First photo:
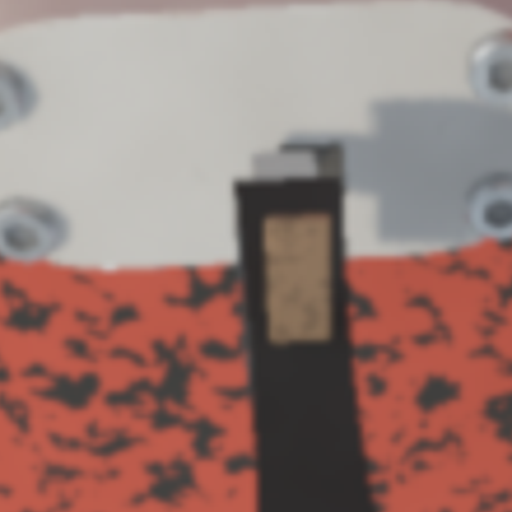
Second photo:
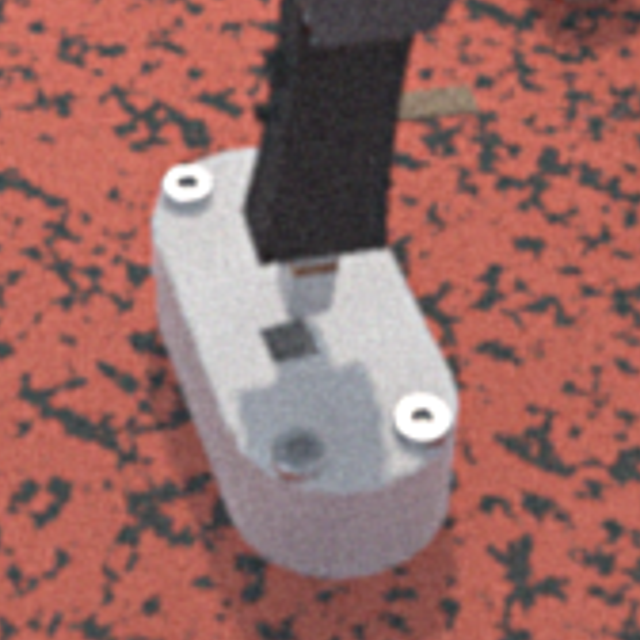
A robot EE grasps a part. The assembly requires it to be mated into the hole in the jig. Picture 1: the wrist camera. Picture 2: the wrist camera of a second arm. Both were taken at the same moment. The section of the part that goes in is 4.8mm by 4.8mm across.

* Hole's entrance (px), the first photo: (312, 171)
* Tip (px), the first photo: (282, 167)
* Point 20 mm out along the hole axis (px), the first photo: (311, 342)
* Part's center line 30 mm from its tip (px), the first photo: (303, 421)
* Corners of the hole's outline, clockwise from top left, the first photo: (278, 146), (342, 142), (346, 195), (283, 198)
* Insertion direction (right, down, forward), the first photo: [0.00, -0.76, 0.66]
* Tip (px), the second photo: (301, 306)
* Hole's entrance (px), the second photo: (288, 340)
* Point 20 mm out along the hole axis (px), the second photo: (289, 204)
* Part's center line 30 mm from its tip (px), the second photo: (333, 103)
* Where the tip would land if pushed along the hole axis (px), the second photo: (301, 320)
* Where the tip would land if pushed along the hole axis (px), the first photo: (283, 150)
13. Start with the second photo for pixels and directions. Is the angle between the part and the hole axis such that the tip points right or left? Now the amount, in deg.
Left, 5°
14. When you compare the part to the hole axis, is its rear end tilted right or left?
Right
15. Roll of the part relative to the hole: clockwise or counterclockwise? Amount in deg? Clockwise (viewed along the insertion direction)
Clockwise, 3°
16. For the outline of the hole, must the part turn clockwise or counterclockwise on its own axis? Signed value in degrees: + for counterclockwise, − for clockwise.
3
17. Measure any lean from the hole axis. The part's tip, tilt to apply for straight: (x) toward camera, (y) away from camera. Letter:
x
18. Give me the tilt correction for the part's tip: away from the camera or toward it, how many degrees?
Toward the camera, 2°
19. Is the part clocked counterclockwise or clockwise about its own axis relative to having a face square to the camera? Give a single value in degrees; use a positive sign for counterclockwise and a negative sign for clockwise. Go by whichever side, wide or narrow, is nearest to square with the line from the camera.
22
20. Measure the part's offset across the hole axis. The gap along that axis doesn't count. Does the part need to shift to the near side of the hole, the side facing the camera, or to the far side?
near
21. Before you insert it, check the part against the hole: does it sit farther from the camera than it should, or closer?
Farther
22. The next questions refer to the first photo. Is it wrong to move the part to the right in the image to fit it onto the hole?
No
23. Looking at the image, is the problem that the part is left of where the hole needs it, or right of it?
It's left of it.
